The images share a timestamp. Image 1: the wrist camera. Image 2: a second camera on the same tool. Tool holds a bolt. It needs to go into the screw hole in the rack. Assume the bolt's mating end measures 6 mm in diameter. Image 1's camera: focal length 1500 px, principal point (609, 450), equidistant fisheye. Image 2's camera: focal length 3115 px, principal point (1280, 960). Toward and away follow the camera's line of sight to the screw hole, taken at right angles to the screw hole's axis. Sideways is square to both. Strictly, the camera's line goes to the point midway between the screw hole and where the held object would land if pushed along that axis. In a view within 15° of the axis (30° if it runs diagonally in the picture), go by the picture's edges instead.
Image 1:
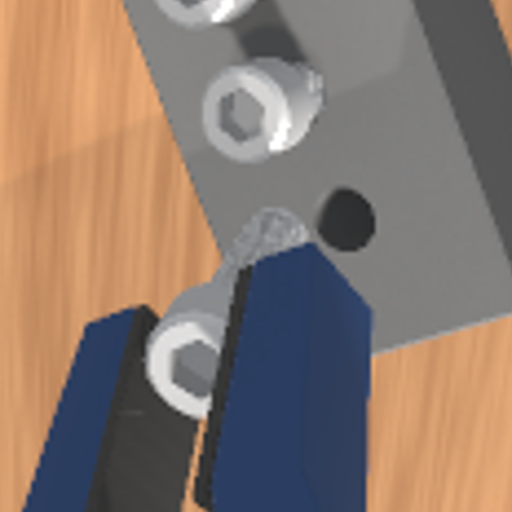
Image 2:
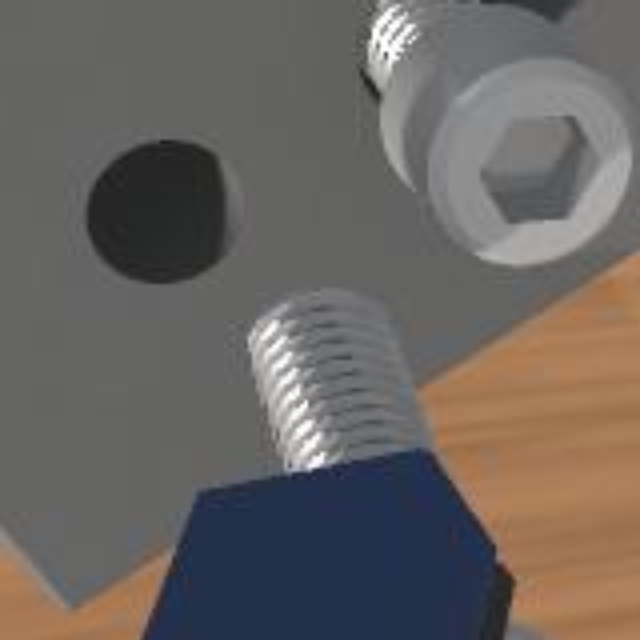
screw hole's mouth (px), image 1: (344, 220)
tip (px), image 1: (277, 235)
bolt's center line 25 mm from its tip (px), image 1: (203, 362)
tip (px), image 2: (319, 340)
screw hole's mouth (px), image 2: (165, 213)
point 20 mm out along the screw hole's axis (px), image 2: (330, 443)
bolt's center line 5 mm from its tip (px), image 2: (348, 424)
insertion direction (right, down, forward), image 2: [-0.54, -0.60, 0.60]
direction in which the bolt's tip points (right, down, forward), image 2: [-0.39, -0.77, 0.50]
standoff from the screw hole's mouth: 14 mm
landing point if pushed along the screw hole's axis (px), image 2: (206, 187)
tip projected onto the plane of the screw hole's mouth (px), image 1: (337, 201)
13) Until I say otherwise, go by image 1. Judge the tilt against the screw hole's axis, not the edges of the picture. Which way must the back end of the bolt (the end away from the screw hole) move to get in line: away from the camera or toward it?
Away from the camera
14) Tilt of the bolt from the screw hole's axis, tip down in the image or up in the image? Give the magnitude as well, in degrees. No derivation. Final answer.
up, 13°
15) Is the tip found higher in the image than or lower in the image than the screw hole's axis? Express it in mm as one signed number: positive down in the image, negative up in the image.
-2
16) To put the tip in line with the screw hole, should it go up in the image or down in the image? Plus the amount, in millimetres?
down, 2 mm
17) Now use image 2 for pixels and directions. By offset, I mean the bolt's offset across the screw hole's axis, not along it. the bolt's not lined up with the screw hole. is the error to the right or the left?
to the right
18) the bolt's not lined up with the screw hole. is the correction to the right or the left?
to the left
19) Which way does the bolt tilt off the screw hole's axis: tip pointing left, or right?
right
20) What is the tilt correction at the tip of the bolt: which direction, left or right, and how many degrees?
Left, 12°
